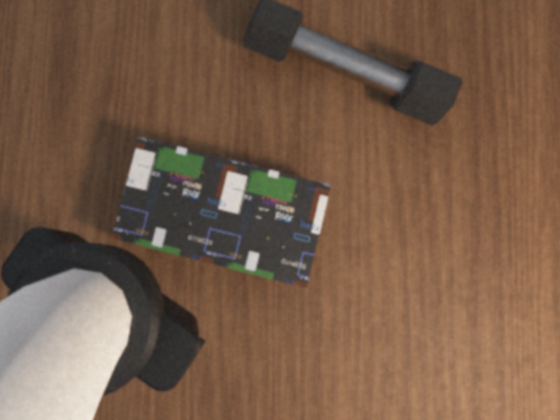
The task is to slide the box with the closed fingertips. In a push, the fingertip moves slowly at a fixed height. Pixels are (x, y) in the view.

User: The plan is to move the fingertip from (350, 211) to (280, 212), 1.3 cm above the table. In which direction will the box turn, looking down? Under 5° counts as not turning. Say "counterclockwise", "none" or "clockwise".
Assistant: none
